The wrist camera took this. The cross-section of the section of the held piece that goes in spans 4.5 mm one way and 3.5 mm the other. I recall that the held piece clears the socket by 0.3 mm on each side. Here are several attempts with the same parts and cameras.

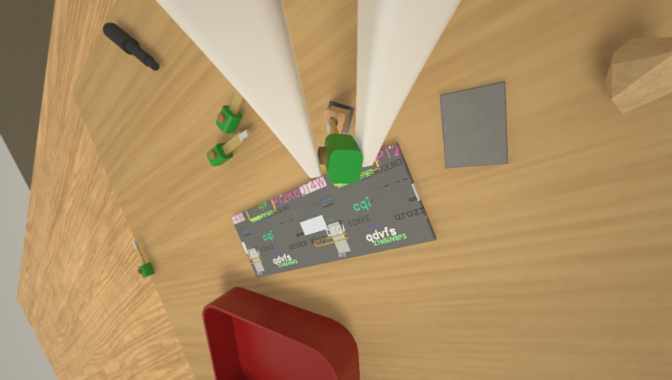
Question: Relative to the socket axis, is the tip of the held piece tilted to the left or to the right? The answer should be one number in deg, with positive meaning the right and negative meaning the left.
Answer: -17
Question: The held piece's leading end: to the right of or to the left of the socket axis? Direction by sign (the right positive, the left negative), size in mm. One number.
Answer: 0
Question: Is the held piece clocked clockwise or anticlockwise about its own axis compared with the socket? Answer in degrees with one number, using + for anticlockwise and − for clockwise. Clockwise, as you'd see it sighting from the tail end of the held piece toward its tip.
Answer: +7
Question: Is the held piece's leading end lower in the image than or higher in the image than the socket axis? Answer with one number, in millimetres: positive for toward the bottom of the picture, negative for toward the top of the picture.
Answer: 0
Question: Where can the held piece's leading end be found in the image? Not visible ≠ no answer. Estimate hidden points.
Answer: (329, 124)
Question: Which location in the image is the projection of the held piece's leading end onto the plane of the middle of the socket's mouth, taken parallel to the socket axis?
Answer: (332, 121)
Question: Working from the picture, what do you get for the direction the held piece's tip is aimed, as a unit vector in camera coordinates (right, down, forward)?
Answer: [-0.13, -0.54, 0.83]

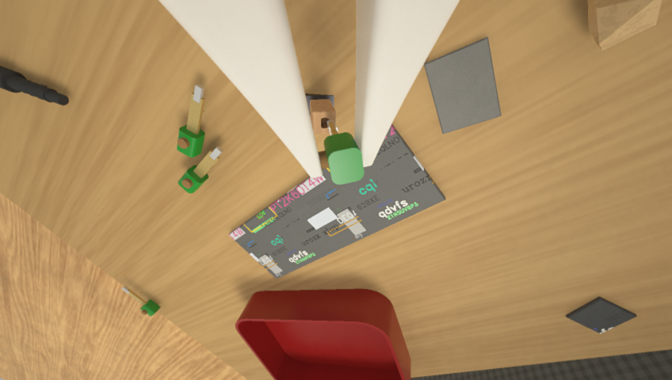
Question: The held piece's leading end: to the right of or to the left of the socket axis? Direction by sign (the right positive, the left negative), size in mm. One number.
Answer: +2
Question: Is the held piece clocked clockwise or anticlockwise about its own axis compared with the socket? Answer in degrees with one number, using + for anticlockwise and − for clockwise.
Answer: +10
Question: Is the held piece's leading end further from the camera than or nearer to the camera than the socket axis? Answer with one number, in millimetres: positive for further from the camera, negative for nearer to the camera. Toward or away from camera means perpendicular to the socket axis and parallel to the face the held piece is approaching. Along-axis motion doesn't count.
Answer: +1
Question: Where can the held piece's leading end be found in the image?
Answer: (330, 124)
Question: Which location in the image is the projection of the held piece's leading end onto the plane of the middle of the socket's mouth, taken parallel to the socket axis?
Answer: (330, 124)
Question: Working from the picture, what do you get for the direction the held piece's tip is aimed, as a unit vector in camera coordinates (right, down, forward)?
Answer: [-0.13, -0.53, 0.84]

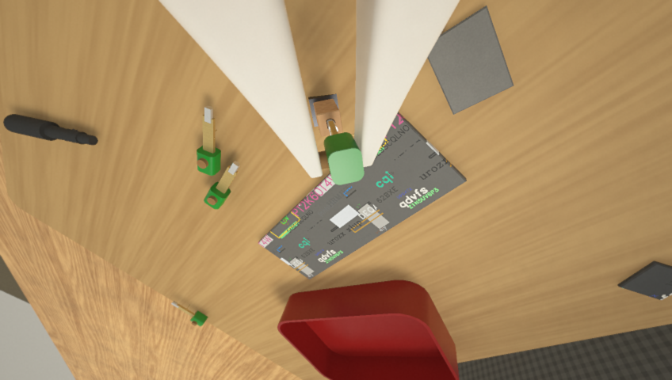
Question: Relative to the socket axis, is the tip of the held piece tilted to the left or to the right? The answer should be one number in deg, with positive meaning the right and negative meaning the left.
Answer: 0
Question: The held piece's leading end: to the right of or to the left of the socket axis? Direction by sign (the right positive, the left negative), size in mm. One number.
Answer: 0
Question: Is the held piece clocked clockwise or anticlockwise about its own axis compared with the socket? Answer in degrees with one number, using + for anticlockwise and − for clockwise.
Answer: 0
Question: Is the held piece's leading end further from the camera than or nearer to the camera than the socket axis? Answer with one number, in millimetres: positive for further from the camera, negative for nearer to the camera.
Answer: 0
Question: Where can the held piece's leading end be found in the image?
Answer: (330, 124)
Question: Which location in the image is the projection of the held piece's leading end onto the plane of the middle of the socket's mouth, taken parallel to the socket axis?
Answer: (330, 123)
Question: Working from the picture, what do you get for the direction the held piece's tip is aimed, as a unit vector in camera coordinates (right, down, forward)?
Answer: [-0.13, -0.54, 0.83]

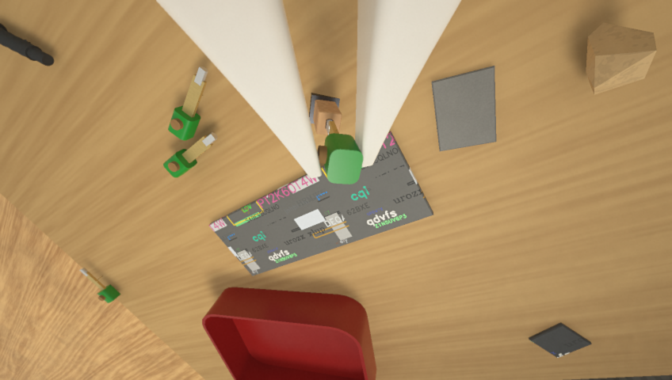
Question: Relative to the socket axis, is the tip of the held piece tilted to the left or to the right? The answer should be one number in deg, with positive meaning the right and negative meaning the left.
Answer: 0
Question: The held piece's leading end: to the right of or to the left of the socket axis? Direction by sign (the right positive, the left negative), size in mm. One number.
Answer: 0
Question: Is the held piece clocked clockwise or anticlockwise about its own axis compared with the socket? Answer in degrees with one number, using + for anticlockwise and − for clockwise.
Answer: 0
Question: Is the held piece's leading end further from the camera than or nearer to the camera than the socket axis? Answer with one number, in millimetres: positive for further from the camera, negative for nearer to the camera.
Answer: 0
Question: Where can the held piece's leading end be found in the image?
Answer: (329, 124)
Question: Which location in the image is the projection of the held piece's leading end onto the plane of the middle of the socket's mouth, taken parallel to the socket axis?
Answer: (329, 124)
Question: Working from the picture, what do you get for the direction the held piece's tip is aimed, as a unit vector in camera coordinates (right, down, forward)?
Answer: [-0.13, -0.54, 0.83]

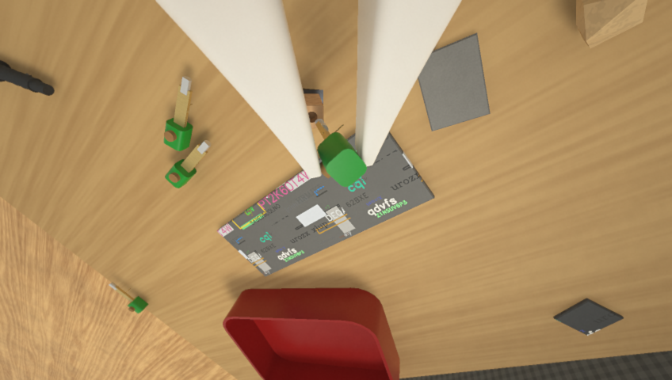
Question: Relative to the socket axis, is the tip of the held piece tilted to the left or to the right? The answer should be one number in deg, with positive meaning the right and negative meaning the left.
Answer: -6
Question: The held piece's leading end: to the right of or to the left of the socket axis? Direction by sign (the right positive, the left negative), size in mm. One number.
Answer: +3
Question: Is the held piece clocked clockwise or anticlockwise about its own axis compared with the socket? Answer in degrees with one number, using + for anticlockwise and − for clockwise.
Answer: +42
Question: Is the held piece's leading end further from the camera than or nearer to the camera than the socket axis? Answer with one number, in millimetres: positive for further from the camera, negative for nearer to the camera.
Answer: +3
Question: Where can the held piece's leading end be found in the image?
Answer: (319, 123)
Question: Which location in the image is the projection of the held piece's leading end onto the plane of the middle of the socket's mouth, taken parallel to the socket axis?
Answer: (319, 122)
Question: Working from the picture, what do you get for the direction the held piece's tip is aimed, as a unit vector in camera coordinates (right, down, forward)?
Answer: [-0.25, -0.55, 0.80]

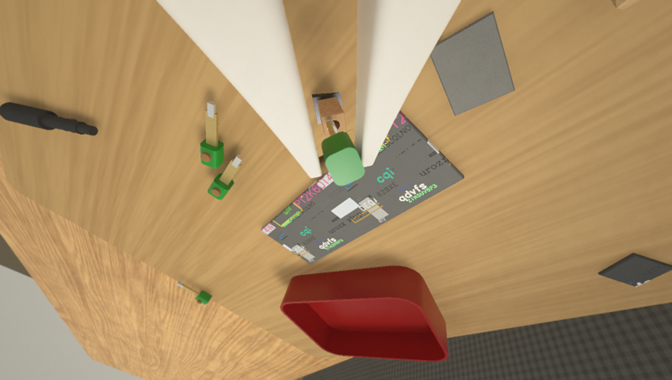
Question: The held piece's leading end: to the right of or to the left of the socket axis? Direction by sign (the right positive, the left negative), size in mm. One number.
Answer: -2
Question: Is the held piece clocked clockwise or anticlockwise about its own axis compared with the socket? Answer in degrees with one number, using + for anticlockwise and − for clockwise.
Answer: +14
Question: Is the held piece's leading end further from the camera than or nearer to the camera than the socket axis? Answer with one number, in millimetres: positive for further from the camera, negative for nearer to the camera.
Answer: -2
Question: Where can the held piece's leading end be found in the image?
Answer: (329, 124)
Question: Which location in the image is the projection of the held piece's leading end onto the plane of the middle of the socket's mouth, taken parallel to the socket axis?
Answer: (328, 122)
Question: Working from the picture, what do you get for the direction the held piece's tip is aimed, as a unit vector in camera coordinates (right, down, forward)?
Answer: [-0.13, -0.54, 0.83]
